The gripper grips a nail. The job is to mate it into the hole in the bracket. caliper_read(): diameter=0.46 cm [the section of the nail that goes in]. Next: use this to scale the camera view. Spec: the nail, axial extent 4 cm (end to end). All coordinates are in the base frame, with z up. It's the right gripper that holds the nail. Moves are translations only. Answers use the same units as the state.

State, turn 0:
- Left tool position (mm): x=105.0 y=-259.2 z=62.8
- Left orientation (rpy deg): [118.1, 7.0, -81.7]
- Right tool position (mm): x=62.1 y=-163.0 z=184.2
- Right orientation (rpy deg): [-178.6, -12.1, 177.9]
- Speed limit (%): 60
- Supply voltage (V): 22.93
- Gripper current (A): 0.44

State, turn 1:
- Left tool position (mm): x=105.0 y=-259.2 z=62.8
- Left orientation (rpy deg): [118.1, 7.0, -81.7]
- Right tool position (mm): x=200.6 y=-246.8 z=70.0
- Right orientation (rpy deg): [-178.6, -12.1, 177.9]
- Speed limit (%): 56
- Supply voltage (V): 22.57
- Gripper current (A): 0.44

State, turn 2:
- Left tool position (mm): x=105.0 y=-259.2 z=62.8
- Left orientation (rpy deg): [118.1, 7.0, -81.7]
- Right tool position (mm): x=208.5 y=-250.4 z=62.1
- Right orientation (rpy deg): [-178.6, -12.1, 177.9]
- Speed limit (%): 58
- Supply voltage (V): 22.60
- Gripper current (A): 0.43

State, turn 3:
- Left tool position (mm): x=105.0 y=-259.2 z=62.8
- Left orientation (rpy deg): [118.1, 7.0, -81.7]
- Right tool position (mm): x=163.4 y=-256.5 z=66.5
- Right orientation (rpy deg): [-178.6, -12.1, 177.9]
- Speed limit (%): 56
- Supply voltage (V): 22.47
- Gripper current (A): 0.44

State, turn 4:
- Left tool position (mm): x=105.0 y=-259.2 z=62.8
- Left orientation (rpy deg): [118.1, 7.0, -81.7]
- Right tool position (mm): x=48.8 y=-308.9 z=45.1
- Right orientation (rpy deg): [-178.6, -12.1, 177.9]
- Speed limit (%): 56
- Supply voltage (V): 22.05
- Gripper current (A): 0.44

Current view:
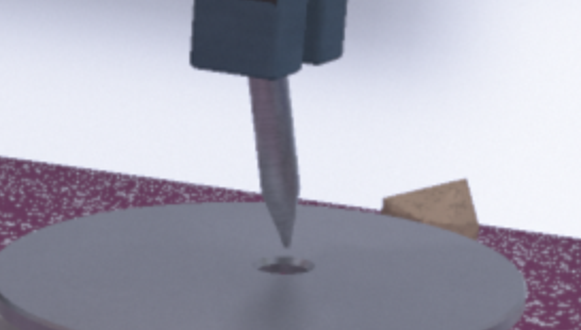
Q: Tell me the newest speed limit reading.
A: 56%
